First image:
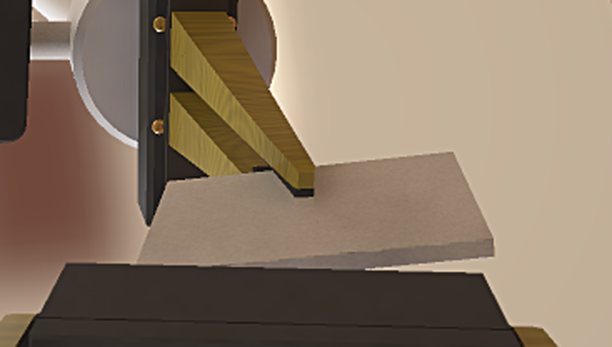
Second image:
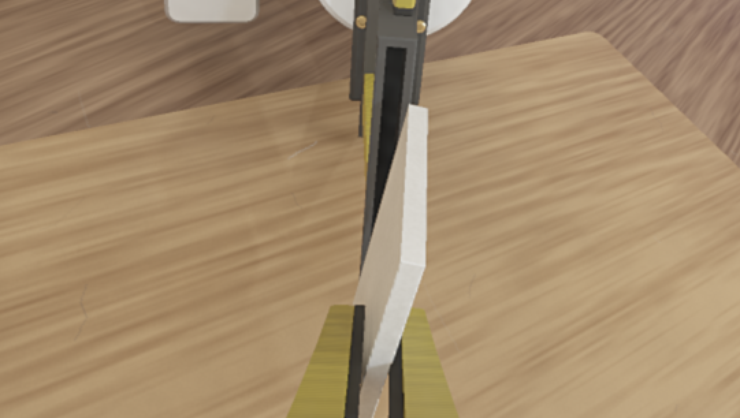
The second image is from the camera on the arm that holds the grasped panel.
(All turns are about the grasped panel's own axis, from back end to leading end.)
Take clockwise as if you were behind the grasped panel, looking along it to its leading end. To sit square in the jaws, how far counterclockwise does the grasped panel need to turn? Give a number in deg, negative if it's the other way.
10
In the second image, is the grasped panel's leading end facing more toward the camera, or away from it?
away
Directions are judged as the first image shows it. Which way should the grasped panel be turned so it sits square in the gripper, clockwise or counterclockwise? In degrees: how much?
clockwise, 10 degrees
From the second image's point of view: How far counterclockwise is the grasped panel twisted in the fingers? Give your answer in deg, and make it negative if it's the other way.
-10
